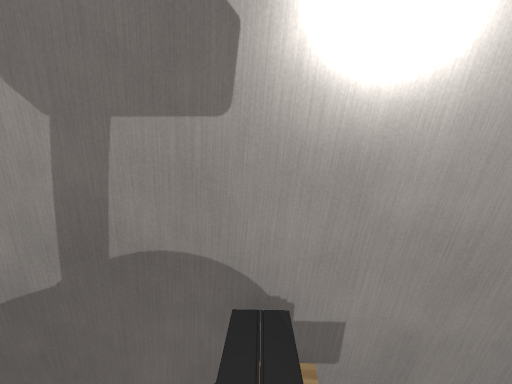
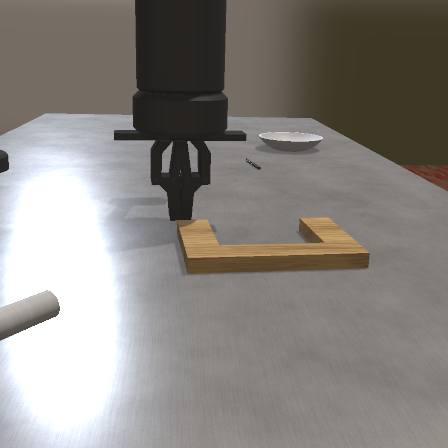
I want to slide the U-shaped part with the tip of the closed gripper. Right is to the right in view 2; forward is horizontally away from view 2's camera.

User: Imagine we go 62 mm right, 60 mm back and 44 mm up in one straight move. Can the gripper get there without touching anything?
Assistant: Yes.
